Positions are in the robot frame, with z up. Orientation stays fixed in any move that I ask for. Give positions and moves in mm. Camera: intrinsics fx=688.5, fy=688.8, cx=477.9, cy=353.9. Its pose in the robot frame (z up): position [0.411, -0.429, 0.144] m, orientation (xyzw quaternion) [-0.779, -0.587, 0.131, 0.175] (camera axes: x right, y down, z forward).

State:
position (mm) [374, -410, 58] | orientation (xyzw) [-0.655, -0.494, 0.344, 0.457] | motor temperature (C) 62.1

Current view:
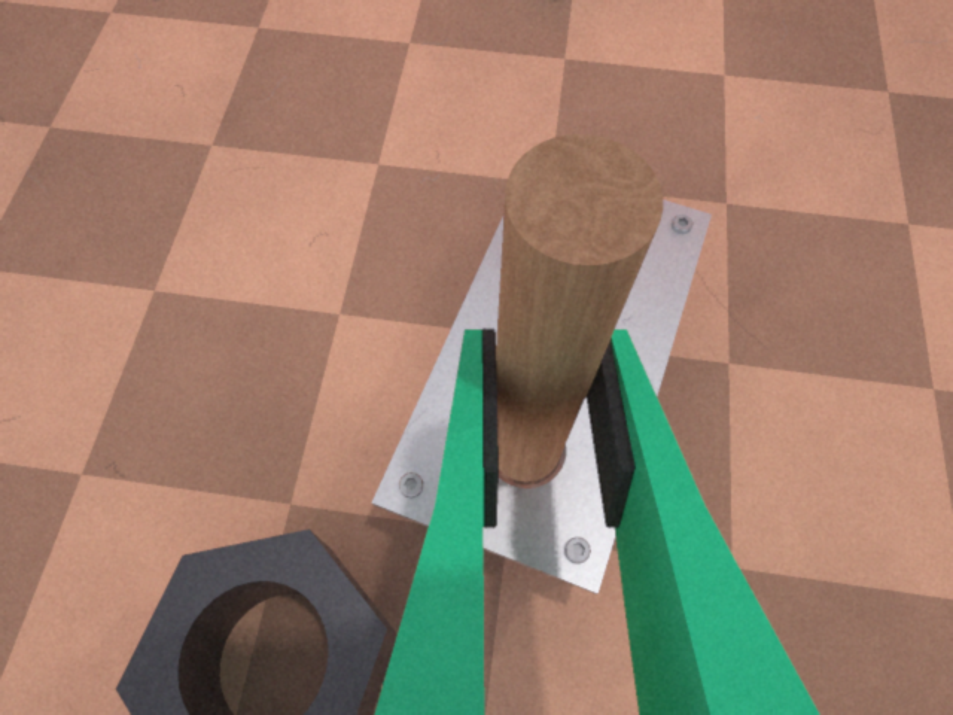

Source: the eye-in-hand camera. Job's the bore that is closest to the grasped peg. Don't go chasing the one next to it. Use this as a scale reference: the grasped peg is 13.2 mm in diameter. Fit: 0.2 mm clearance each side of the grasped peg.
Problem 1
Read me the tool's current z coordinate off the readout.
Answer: 58 mm

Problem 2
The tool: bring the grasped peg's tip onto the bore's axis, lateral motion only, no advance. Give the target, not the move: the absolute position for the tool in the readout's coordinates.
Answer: [374, -410, 58]

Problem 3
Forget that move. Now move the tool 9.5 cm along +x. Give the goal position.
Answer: [469, -410, 58]
